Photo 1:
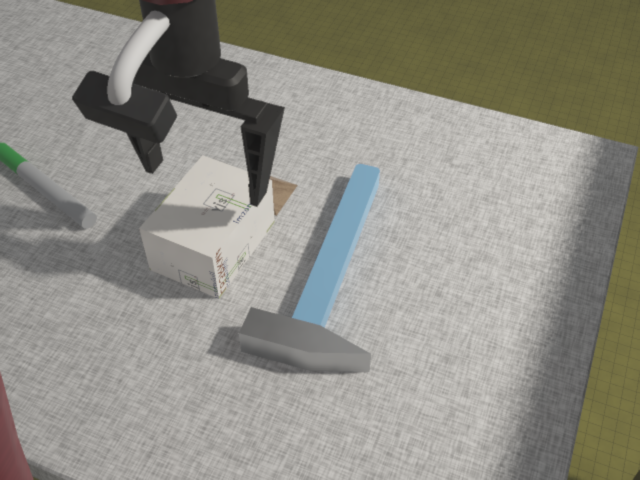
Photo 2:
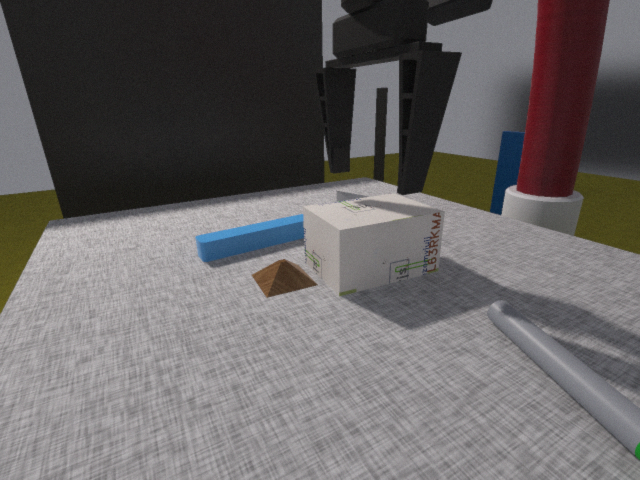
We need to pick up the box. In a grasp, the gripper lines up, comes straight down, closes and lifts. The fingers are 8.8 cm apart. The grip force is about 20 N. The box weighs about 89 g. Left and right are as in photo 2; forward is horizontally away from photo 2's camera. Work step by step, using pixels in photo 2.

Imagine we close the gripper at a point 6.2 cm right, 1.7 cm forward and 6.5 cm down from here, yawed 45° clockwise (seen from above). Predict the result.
Open fingertips: (431, 265) and (432, 230)
Their height above the table: 1.2 cm
Way in: clear.
The fingers overlap it by 4.2 cm from their tips.
They meet a corner or a slope.
That's too steep for friction to hold.
Answer: It slips out as the fingers close.
